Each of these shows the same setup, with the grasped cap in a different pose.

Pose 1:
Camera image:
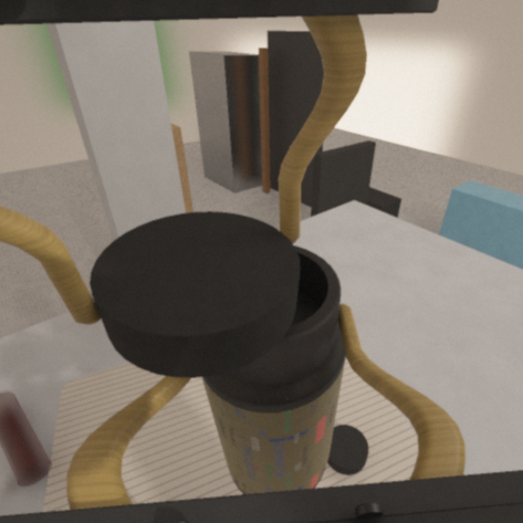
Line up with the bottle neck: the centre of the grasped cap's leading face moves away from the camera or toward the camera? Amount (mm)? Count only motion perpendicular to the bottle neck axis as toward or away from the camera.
away, 7.9 mm

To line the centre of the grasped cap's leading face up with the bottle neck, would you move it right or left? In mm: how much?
right, 18.0 mm

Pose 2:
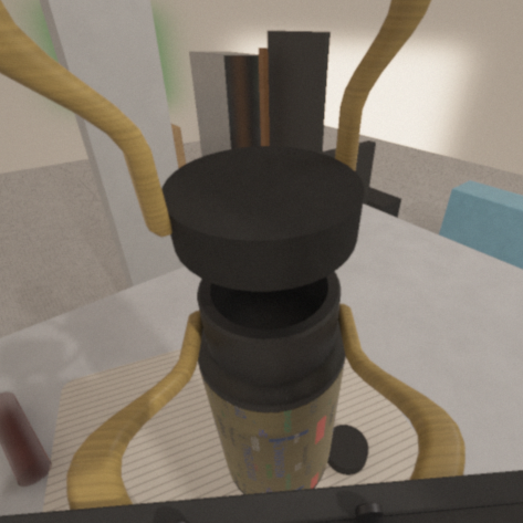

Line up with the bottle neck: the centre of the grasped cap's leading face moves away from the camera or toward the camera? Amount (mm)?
0.0 mm

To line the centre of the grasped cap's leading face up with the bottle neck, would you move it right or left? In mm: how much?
0.0 mm

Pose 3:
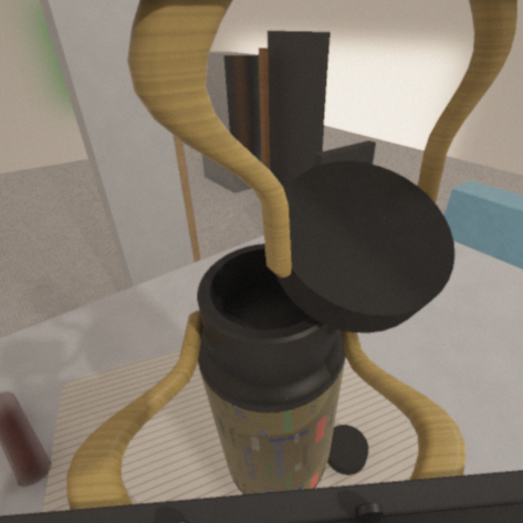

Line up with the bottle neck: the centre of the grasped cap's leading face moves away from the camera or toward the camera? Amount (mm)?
toward, 4.6 mm

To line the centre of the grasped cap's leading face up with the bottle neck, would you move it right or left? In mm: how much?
left, 24.1 mm

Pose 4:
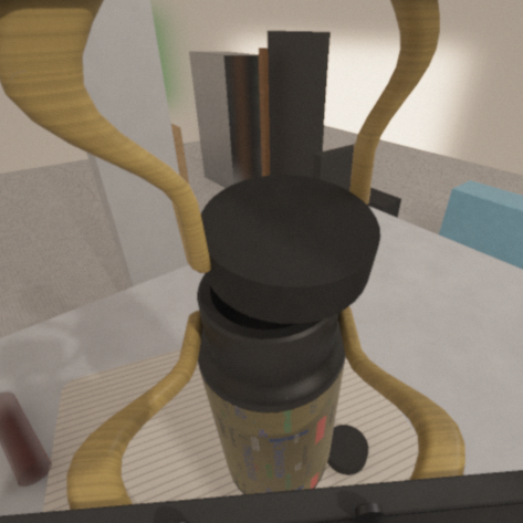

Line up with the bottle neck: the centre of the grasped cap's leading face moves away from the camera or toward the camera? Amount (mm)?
toward, 2.1 mm

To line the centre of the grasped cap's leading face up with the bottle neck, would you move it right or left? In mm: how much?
left, 5.7 mm

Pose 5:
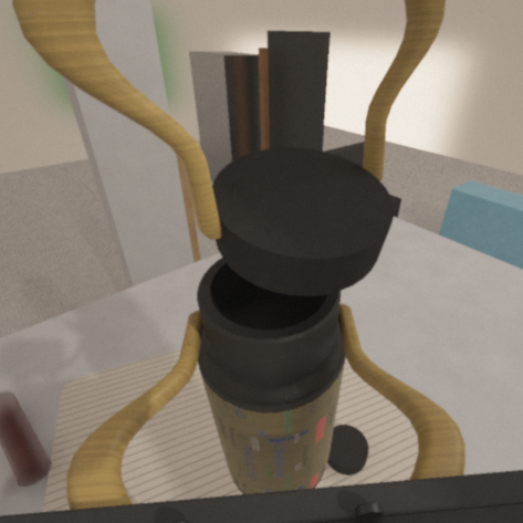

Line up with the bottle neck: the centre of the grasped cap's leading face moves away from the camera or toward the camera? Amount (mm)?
toward, 6.4 mm

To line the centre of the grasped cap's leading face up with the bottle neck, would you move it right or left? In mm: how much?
left, 8.8 mm
